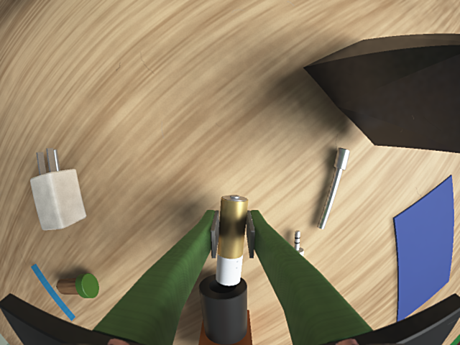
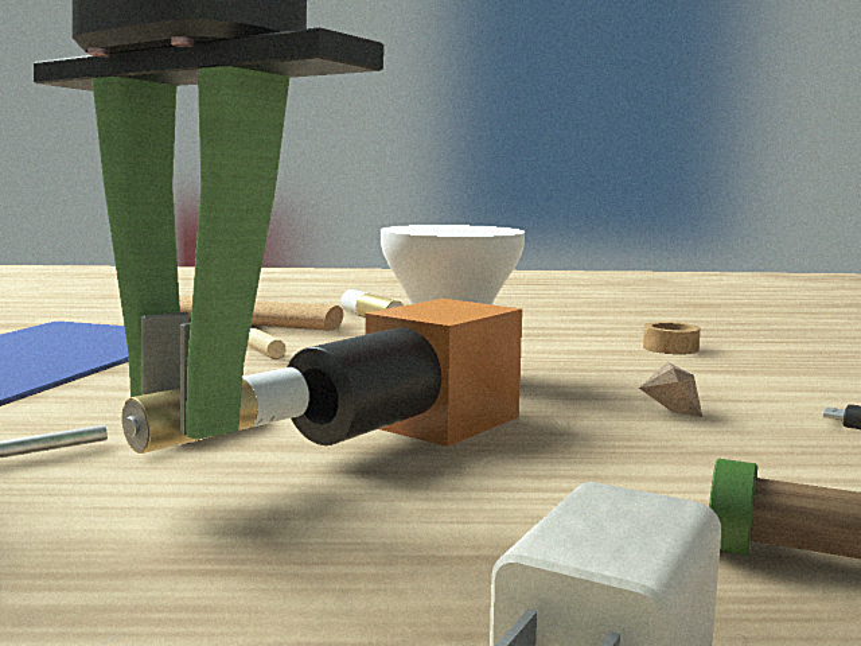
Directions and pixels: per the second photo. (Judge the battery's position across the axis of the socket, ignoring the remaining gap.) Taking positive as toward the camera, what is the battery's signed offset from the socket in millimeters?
-2.4 mm

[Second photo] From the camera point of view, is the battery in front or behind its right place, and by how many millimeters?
Behind, 2.4 mm

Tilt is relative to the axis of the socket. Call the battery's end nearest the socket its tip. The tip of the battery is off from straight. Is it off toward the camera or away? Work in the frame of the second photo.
toward

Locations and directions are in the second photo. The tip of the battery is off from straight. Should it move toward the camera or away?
away

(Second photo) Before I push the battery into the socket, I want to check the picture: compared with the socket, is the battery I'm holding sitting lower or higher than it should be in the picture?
higher

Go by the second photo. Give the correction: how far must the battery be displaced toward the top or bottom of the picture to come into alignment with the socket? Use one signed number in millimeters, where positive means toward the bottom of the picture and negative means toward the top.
+3.2 mm

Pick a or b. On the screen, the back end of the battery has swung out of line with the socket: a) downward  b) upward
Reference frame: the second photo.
b

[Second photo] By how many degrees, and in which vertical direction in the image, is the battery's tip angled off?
2° down

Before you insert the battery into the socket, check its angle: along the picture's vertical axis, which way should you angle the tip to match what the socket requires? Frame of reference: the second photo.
Up
